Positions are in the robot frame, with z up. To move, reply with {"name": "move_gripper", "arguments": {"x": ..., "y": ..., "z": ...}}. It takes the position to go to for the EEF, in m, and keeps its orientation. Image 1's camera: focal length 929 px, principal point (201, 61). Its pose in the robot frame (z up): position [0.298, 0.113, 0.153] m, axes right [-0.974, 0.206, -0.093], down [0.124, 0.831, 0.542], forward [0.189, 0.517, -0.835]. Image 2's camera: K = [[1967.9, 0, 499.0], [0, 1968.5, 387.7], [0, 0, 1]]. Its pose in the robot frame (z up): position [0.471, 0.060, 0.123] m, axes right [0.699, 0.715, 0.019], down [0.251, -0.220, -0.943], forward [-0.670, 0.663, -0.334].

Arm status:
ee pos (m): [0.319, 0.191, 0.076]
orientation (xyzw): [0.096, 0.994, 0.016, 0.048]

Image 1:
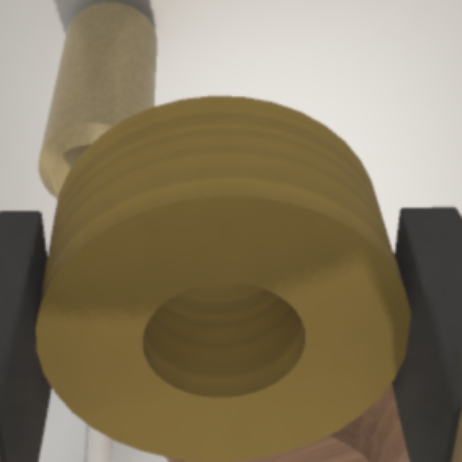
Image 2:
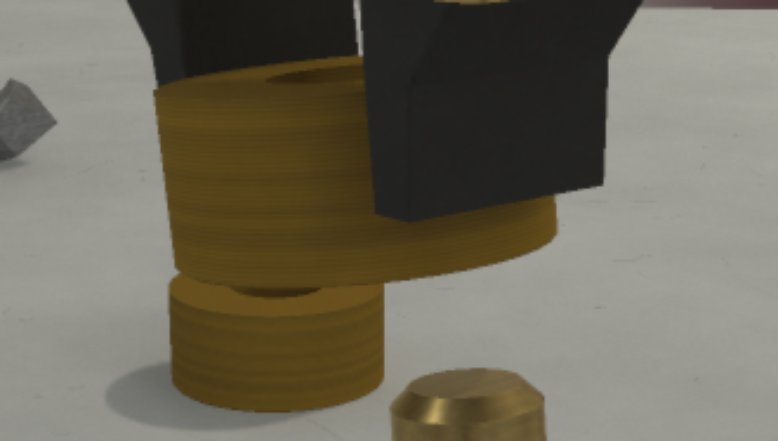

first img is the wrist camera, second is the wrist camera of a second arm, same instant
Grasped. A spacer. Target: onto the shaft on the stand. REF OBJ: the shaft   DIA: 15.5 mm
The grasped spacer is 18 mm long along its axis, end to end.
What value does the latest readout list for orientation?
[0.096, 0.994, 0.016, 0.048]
